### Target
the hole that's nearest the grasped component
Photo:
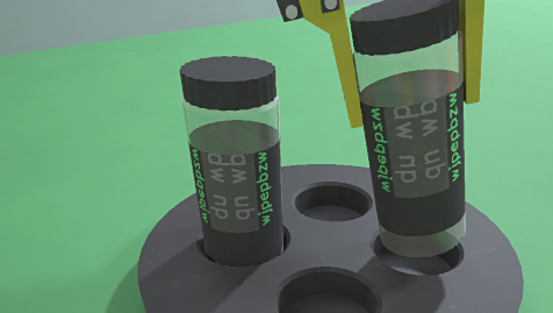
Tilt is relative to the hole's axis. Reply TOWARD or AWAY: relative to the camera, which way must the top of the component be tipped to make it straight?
AWAY
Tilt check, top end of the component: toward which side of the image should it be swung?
Right
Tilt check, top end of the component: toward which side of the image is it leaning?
Left
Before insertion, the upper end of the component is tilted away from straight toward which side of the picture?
Left
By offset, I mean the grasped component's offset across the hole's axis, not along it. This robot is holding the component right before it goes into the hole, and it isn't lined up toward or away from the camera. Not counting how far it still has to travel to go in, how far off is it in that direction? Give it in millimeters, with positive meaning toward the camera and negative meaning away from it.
+7.9 mm
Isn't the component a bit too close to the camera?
Yes
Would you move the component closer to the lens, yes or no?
No
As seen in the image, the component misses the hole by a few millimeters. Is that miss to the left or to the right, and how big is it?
To the right, 2.0 mm
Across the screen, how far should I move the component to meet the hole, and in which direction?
2.0 mm to the left
